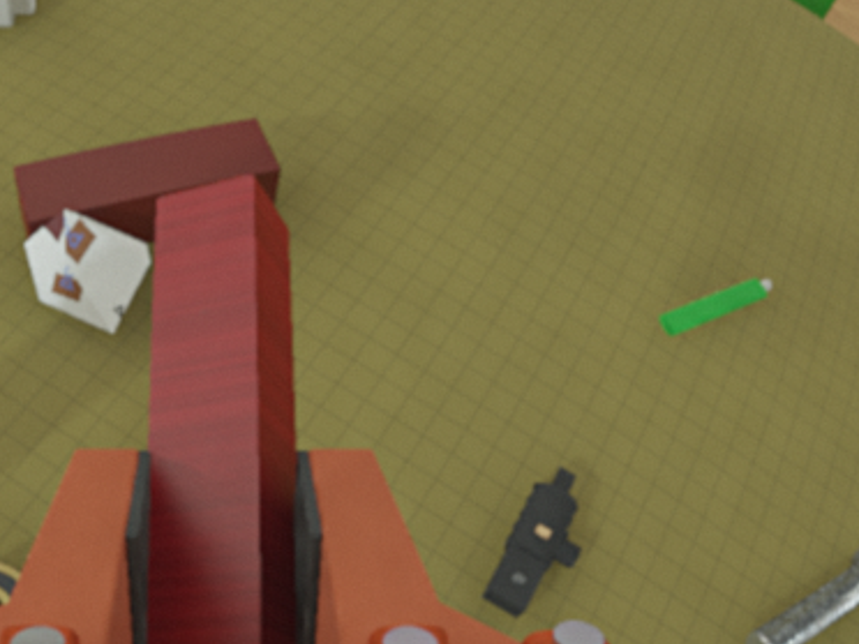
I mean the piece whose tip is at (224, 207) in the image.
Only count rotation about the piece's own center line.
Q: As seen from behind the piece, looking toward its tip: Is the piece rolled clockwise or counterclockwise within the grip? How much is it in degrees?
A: counterclockwise, 23 degrees
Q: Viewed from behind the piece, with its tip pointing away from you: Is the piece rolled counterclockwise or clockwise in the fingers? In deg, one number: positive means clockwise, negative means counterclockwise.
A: -23
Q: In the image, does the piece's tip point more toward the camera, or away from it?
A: away
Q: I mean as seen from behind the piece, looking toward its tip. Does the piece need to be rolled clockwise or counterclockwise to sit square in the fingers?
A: clockwise
